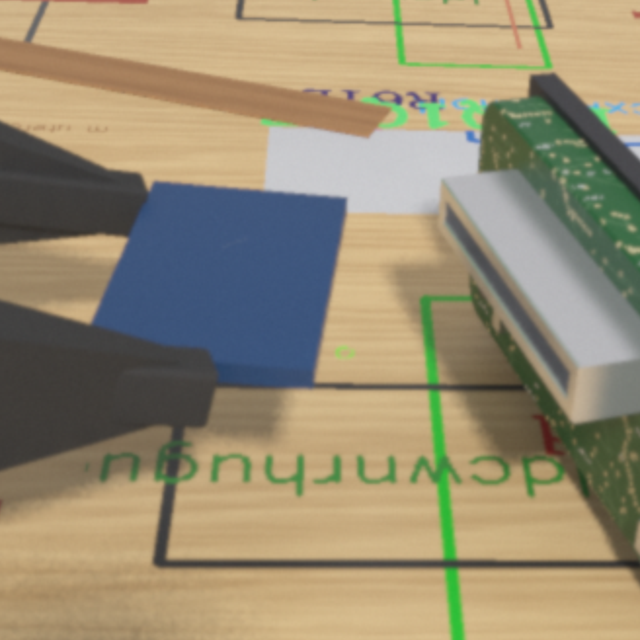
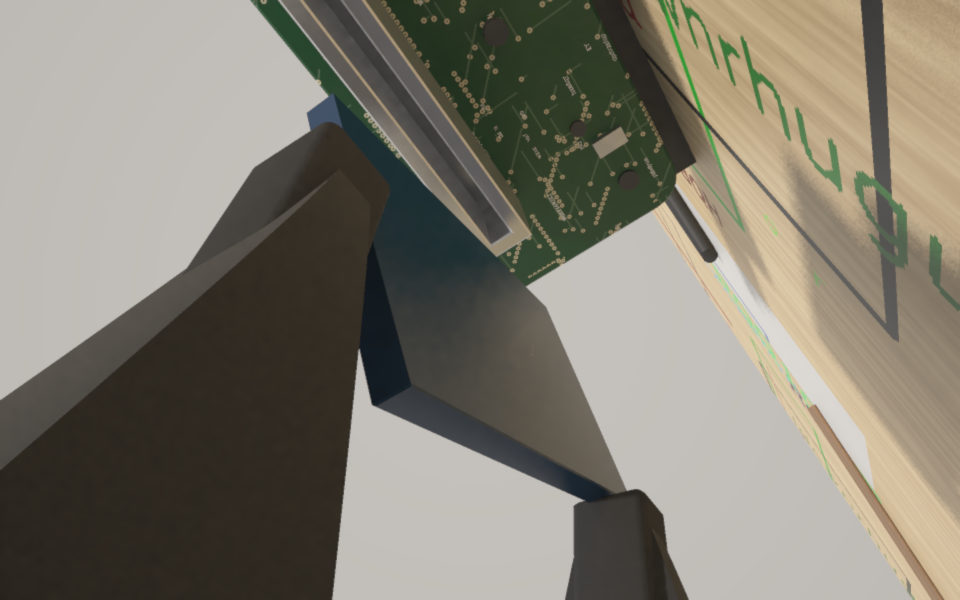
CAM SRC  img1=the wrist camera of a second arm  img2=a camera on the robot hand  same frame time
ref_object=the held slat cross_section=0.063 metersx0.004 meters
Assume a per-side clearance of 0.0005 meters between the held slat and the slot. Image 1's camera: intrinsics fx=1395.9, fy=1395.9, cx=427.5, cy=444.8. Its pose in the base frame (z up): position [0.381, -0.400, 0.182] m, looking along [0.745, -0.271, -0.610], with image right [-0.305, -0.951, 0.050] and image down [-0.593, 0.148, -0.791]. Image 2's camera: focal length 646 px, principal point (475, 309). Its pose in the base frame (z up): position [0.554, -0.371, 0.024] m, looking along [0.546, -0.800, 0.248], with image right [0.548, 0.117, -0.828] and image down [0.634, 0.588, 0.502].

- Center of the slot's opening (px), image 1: (500, 290)
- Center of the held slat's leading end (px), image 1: (332, 284)
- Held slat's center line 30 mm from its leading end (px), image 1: (172, 271)
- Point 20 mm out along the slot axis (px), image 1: (398, 304)
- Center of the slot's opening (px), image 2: (409, 116)
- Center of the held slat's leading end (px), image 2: (455, 232)
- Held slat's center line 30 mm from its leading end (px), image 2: (516, 399)
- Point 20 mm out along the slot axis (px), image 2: (412, 159)
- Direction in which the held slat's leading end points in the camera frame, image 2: [-0.28, -0.78, 0.56]
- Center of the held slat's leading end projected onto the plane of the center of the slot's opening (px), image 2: (442, 157)
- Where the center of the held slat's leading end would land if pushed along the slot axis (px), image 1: (481, 265)
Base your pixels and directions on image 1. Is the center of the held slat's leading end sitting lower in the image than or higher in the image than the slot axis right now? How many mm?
Higher, 5.1 mm
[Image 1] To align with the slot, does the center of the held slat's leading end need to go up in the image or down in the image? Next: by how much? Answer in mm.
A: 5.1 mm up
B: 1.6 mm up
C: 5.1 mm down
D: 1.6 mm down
C
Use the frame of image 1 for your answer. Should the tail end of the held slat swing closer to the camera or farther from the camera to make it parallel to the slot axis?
Closer
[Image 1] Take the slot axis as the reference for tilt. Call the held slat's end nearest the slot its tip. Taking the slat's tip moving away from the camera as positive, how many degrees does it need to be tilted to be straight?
18°
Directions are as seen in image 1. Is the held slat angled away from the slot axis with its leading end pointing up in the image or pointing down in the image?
Down
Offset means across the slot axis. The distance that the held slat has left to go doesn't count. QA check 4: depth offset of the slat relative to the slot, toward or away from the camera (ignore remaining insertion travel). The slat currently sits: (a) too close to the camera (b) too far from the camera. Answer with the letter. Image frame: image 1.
b
